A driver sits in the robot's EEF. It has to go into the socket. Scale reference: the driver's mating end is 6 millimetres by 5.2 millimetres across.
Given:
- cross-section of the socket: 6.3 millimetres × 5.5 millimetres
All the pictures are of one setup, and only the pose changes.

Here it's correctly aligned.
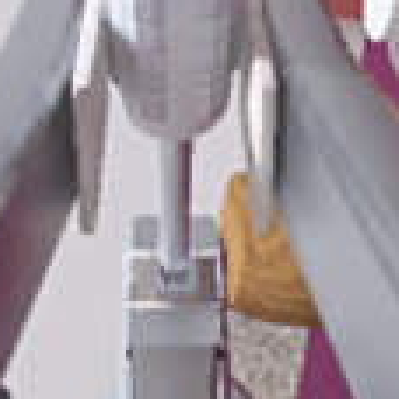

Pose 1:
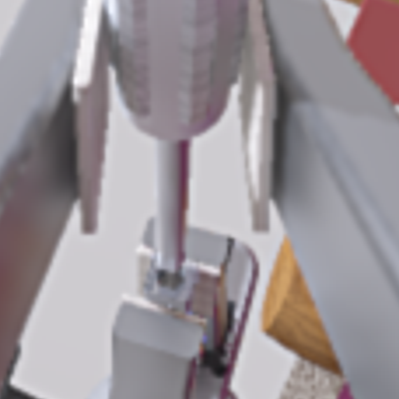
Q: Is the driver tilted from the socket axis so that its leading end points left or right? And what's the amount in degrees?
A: 0°

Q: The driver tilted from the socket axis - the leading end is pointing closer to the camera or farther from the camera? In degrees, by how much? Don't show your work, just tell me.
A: 0°

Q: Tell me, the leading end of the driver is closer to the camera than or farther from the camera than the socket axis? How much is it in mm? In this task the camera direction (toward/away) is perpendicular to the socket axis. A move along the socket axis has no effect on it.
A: Farther, 0.1 mm
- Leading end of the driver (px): (170, 259)
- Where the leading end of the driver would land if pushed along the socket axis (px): (171, 275)

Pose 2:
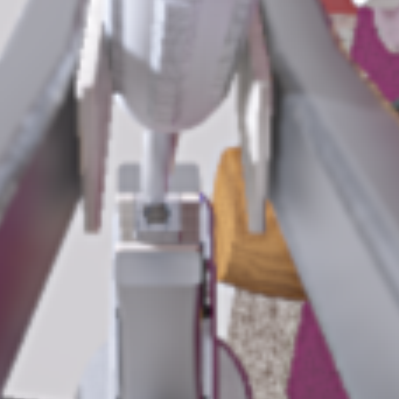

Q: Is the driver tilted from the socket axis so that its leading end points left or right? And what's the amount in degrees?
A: Left, 2°

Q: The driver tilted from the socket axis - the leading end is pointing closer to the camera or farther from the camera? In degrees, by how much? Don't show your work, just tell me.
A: Farther, 9°

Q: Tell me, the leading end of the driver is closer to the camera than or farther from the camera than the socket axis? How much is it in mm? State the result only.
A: Farther, 1.2 mm
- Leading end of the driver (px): (154, 192)
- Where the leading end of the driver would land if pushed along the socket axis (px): (155, 206)

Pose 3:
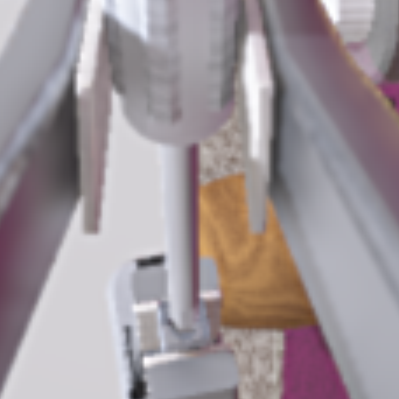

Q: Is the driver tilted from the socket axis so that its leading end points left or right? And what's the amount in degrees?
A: Right, 1°

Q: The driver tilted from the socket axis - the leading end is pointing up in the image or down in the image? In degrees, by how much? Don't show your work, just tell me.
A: Down, 7°

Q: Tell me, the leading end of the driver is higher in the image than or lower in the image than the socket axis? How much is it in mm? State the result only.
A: Lower, 2.0 mm
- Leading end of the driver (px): (185, 316)
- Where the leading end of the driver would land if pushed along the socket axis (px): (184, 329)

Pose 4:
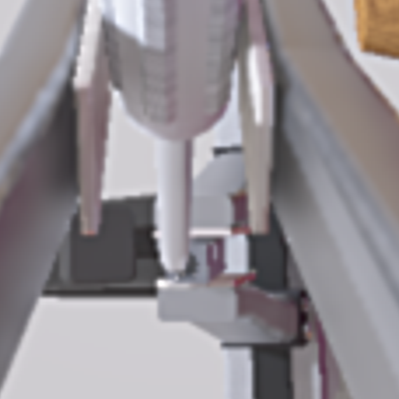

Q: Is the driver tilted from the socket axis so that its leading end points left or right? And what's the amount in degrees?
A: Left, 12°

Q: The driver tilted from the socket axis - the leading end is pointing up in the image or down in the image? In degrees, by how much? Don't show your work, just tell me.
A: Down, 24°

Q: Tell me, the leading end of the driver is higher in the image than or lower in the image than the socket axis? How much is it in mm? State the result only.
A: Higher, 5.2 mm
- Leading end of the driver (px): (175, 259)
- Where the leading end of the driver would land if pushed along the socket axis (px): (203, 243)

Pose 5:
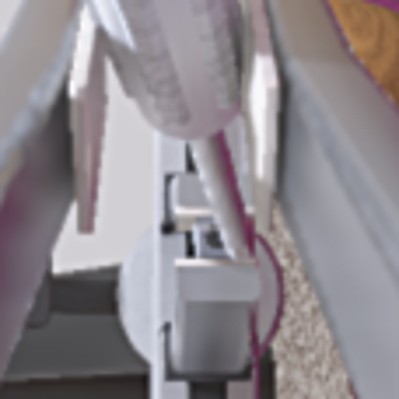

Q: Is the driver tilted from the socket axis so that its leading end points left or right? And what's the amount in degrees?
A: Right, 8°

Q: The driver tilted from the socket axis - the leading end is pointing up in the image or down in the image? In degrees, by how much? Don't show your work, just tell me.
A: Down, 14°

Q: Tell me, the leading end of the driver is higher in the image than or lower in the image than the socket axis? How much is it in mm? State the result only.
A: Lower, 3.3 mm
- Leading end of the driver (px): (240, 248)
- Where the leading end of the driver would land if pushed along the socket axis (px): (235, 251)

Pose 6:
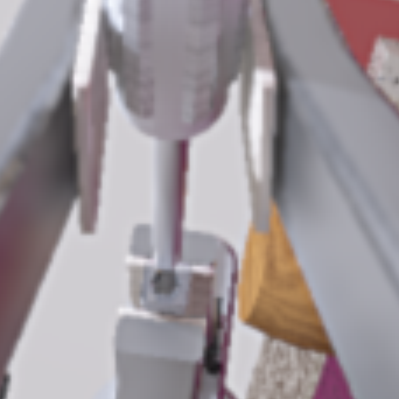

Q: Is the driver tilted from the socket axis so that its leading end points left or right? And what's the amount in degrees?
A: Left, 1°

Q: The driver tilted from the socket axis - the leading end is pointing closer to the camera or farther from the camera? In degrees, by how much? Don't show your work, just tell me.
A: 0°

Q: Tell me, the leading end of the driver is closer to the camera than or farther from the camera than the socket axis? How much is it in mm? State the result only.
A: Farther, 2.4 mm
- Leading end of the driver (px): (167, 257)
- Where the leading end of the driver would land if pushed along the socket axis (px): (167, 270)
